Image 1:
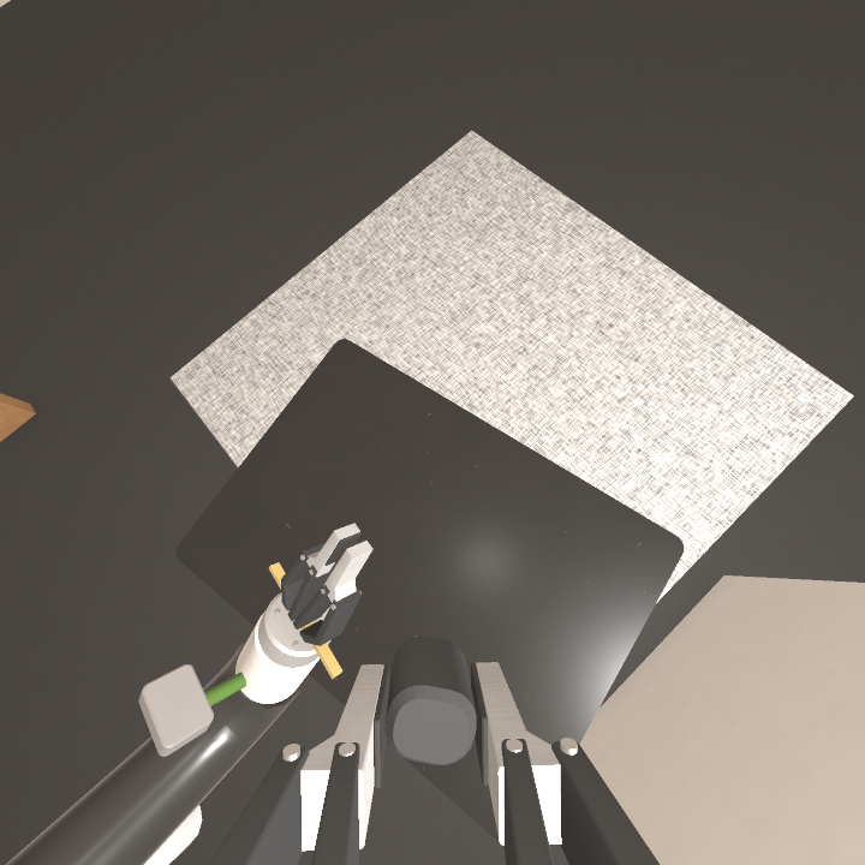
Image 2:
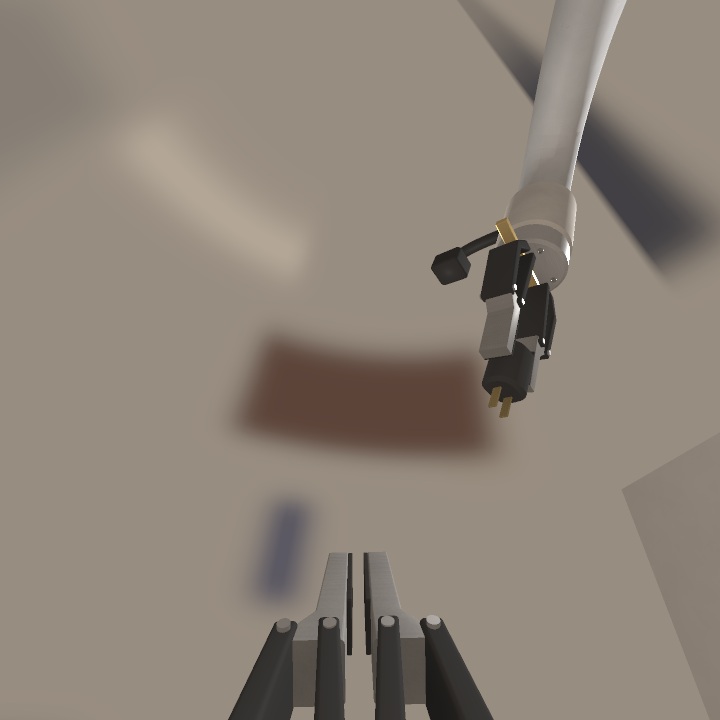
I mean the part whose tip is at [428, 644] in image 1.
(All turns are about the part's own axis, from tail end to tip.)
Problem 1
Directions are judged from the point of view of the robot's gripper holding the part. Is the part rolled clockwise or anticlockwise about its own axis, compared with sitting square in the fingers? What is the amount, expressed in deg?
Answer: Clockwise, 13°
